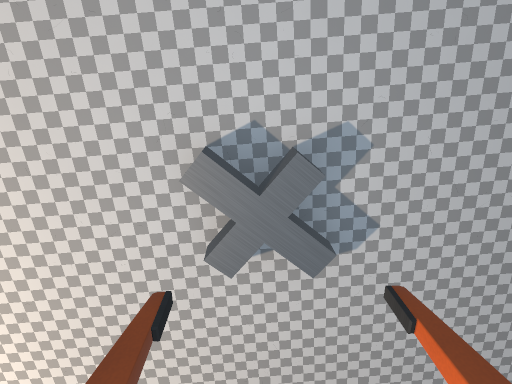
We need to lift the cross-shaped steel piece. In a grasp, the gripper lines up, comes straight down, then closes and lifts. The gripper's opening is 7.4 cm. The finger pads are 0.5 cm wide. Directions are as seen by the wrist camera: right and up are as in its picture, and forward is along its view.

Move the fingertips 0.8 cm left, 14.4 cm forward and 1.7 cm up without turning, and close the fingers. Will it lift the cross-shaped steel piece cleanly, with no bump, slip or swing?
Yes

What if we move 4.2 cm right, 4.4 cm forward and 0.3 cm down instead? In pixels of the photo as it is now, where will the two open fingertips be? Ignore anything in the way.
(281, 269) and (428, 266)

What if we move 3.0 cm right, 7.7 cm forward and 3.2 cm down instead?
(258, 303) and (377, 299)
